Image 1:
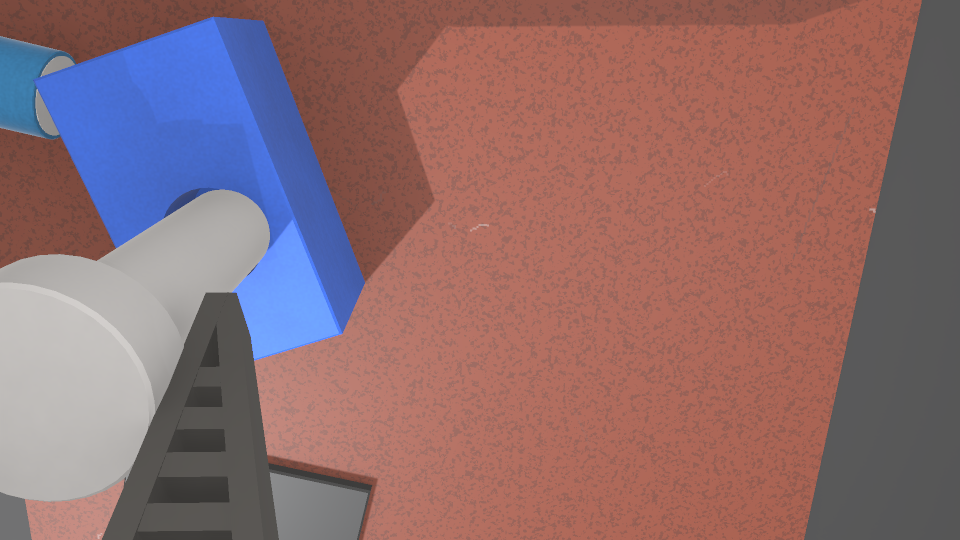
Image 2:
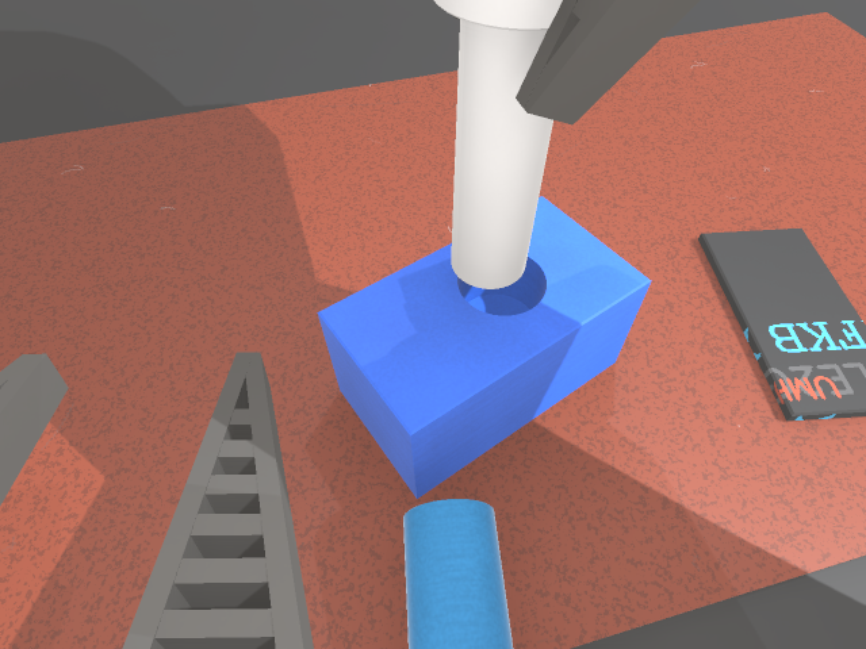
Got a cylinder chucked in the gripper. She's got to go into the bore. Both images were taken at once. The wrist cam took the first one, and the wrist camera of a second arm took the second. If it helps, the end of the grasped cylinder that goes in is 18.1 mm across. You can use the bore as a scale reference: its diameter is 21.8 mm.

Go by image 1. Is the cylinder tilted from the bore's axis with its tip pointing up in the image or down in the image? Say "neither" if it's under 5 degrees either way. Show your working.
Tip at (229, 229)
50 mm back along its center line: (121, 320)
If it were straight, that would be at (120, 315)
The difference has a component of 5.8 px down in the image
At about 6.42 px/mm, that's 5.8 / 6.42 = 0.9 mm
Its tail end leans asin(0.9 / 50) = 1° that way, so its tip points up in the image
Final answer: neither

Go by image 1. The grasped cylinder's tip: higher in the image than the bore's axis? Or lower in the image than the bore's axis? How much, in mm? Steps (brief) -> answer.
Tip at (229, 229), bore at (212, 237)
Gap along the axis ≈ 1.4 mm
Pushed straight in, it lands at (231, 227)
Its miss has a component of 10.0 px up in the image
Scale that way ≈ 4.53 px/mm
Offset = 10.0 / 4.53 = 2.2 mm
Final answer: 2.2 mm higher
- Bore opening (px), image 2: (501, 281)
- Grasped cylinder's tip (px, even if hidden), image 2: (487, 267)
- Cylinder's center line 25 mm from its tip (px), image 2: (497, 184)
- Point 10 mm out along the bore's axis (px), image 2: (505, 251)
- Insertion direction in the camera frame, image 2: [0.02, 0.59, 0.80]
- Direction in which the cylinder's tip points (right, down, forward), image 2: [0.00, 0.60, 0.80]
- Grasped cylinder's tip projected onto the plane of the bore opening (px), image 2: (487, 270)

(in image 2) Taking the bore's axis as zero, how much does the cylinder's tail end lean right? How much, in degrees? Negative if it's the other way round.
1

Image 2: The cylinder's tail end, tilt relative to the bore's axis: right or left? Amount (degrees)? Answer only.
1 degree right

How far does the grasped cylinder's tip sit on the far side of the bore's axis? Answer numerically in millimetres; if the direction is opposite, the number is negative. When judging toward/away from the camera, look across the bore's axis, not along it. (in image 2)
2.9

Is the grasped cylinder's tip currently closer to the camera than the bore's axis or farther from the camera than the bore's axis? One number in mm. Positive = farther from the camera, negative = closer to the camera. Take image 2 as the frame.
2.9
